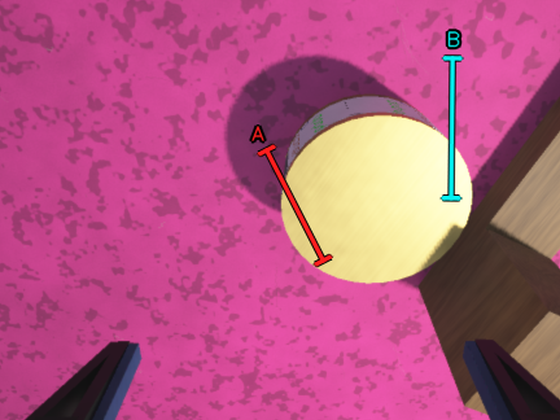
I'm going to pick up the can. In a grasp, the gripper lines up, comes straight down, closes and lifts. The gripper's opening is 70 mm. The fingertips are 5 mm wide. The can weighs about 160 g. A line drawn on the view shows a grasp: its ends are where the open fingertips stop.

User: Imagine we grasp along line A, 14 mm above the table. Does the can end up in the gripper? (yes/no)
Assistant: no
